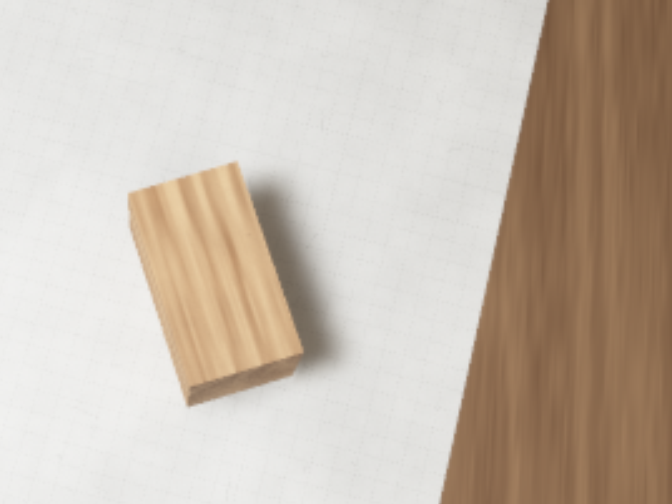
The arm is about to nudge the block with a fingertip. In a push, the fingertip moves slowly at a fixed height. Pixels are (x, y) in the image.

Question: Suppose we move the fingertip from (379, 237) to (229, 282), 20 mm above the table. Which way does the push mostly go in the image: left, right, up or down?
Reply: left

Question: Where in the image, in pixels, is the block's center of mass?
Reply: (211, 286)

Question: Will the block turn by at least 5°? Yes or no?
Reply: No
